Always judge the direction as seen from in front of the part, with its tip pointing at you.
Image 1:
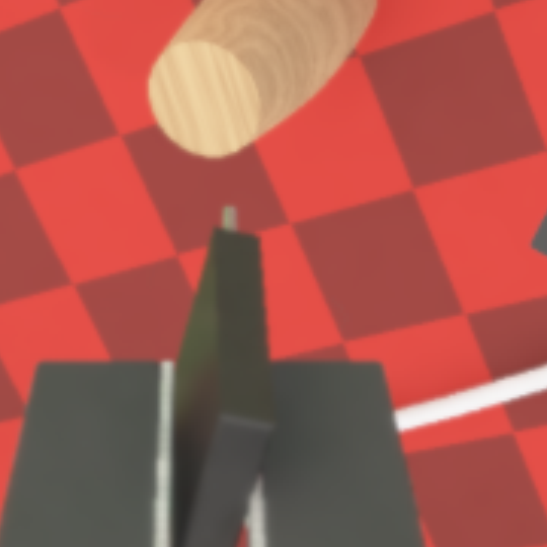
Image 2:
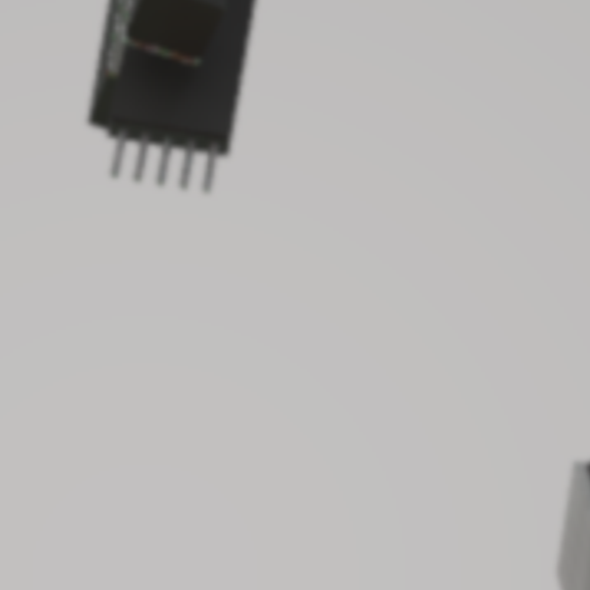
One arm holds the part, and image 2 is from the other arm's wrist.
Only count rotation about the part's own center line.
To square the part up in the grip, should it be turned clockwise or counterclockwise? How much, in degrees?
14° clockwise
